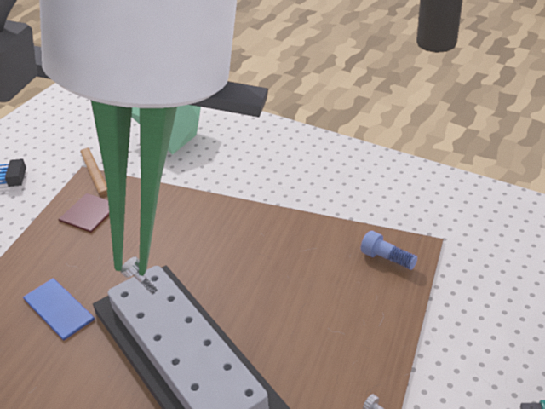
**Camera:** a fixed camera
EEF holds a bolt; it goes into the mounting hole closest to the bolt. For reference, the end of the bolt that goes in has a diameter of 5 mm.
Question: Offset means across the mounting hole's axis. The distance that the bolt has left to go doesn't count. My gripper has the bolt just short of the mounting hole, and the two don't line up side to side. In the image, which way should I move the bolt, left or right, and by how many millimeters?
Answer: Right, 1.9 mm
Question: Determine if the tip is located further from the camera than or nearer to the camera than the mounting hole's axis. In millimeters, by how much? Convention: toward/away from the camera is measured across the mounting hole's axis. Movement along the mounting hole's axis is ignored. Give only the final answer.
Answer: 3.0 mm nearer
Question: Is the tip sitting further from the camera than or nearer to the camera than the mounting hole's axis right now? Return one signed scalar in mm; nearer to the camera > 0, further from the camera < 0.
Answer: 3.0
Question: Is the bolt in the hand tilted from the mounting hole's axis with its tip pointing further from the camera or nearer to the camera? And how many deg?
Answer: 21° nearer
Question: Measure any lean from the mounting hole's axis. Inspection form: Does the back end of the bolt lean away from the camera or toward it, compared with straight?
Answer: The back end leans 21° away from the camera.
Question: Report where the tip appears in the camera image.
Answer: [154, 291]
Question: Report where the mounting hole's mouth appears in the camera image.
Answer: [175, 361]
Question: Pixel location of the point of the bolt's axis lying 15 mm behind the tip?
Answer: [137, 273]
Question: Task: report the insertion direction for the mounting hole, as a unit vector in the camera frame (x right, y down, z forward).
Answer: [0.05, 0.75, 0.66]
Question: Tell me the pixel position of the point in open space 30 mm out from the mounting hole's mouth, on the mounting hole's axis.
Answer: [168, 331]
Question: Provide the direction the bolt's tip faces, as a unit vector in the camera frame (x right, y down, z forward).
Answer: [0.57, 0.71, 0.40]
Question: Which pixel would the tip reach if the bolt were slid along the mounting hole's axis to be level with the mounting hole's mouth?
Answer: [173, 366]
